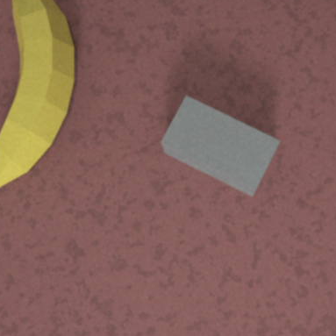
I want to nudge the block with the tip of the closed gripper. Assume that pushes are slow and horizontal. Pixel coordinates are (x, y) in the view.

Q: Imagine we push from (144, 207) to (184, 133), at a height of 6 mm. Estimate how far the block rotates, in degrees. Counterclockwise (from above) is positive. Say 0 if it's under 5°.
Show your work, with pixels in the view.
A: In the view, it goes mostly up.
The center of mass is at (220, 147).
The push's line passes left of the center of mass.
Pushing up, left of the center of mass, turns it clockwise.
Answer: -31
